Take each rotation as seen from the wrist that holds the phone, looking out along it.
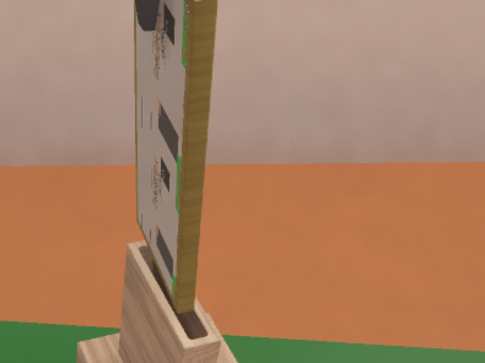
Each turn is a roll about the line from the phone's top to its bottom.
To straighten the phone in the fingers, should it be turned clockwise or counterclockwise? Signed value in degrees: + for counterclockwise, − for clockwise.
-3
